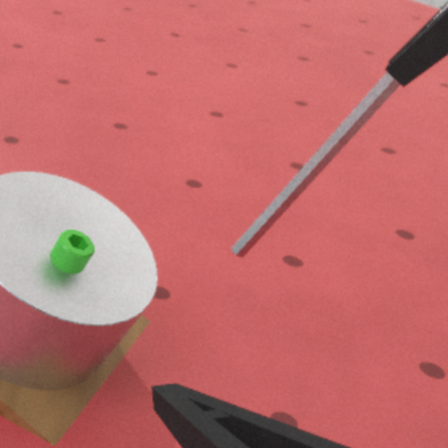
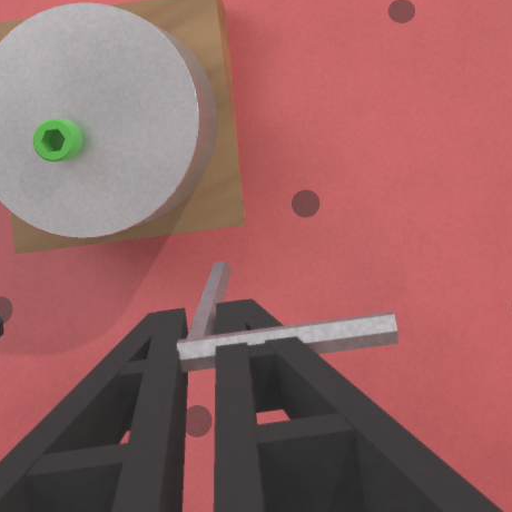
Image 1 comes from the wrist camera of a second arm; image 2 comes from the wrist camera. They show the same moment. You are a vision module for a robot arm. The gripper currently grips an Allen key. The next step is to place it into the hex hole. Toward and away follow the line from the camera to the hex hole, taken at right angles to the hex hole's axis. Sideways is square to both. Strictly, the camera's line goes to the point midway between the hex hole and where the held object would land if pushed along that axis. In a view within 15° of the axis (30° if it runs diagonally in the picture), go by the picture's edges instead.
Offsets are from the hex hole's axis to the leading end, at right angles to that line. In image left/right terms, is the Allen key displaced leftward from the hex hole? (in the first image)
No
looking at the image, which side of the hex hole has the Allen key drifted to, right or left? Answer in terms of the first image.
right
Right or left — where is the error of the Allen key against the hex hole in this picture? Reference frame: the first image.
Right
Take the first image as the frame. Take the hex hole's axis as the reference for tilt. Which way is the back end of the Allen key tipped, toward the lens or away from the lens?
Away from the lens
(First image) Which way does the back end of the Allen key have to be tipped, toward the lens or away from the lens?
Toward the lens
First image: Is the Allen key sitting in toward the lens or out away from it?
out
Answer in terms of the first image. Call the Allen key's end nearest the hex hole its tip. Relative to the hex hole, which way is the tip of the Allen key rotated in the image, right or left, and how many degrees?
Left, 2 degrees
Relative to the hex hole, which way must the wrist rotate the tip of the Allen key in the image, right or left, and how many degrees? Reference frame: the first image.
Right, 2 degrees
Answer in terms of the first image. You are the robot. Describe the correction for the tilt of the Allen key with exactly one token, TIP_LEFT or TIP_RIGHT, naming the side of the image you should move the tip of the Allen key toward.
TIP_RIGHT
